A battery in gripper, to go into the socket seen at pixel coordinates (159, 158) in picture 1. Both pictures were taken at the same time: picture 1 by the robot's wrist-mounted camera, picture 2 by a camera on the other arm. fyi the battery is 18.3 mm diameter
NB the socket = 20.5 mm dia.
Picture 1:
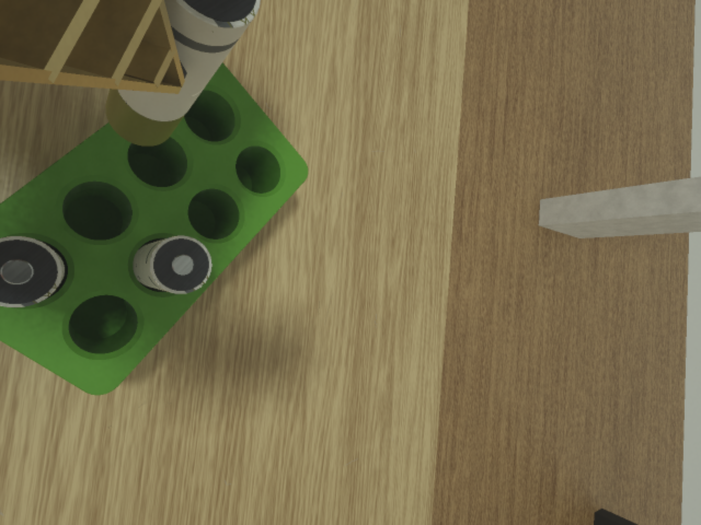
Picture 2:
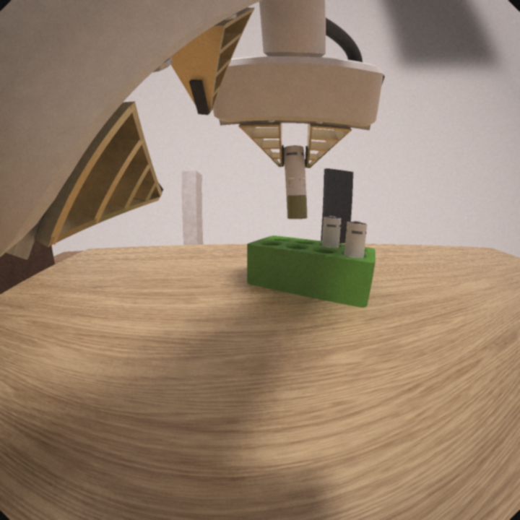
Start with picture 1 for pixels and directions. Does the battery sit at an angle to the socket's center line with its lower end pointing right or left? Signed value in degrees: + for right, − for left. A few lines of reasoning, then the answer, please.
Lower end at [141, 116]
50 mm back along its center line: [186, 21]
If it were straight, that would be at [177, 36]
The difference has a component of 9.2 px right
At about 5.69 px/mm, that's 9.2 / 5.69 = 1.6 mm
Its top leans asin(1.6 / 50) = 2° that way, so its lower end points left
=> -2
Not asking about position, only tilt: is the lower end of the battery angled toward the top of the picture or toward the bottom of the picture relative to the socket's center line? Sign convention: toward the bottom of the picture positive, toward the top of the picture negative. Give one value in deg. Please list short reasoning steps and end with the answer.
Lower end at [141, 116]
50 mm back along its center line: [186, 21]
If it were straight, that would be at [177, 36]
The difference has a component of 18.1 px toward the top of the picture
At about 5.05 px/mm, that's 18.1 / 5.05 = 3.6 mm
Its top leans asin(3.6 / 50) = 4° that way, so its lower end points toward the bottom of the picture
=> 4
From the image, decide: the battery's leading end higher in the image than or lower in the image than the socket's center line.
higher
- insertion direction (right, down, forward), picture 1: [-0.58, 0.01, 0.82]
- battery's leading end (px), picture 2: [297, 218]
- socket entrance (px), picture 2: [296, 246]
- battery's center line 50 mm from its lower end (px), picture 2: [294, 163]
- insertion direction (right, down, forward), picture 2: [-0.02, 0.96, 0.28]
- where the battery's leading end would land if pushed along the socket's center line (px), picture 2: [295, 248]
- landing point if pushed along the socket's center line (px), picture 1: [129, 141]
